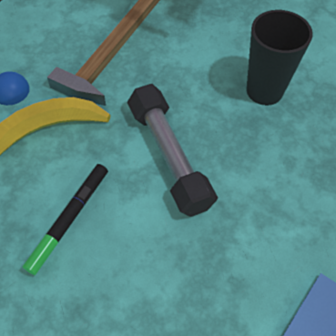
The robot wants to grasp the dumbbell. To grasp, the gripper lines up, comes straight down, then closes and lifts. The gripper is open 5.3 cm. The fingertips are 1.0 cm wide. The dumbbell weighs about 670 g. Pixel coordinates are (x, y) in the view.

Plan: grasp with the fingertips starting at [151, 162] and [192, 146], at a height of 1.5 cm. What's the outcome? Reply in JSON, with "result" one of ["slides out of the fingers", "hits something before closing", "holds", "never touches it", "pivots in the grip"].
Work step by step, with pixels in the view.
Way in: clear.
The fingers overlap it by 1.6 cm from their tips.
Width at the pads: 2.3 cm
Once gripped, the pads press on it head-on.
Weight: about 670 g
Center of mass: [169, 147], 0.8 cm horizontally from the middle of where it's gripped
The pads can hold that.
Answer: {"result": "holds"}
